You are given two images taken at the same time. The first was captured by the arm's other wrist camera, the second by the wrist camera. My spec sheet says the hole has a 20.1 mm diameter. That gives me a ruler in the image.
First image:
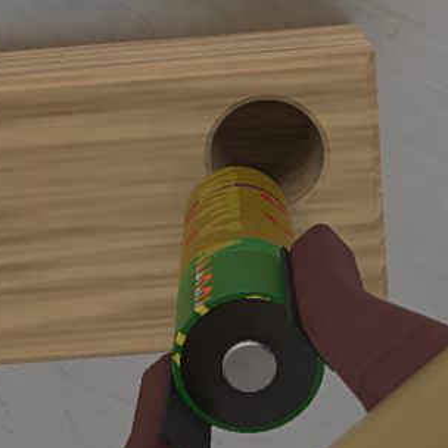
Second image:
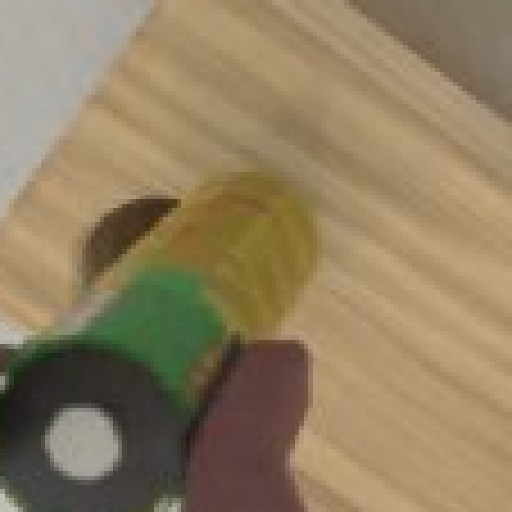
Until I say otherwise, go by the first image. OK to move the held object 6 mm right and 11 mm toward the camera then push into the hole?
Yes. It's already straight, so go ahead.
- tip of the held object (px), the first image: (236, 216)
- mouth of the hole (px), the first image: (267, 156)
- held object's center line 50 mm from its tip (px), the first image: (245, 318)
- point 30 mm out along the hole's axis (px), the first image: (272, 205)
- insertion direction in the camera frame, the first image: [0.00, -0.21, 0.98]
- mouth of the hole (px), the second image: (158, 277)
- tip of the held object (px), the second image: (246, 243)
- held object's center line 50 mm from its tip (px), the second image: (136, 379)
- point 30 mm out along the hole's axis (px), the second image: (94, 355)
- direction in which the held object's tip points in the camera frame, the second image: [0.01, -0.20, 0.98]
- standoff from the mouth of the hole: 0 mm
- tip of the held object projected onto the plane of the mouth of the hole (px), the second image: (247, 242)
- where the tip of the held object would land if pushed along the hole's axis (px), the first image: (236, 215)
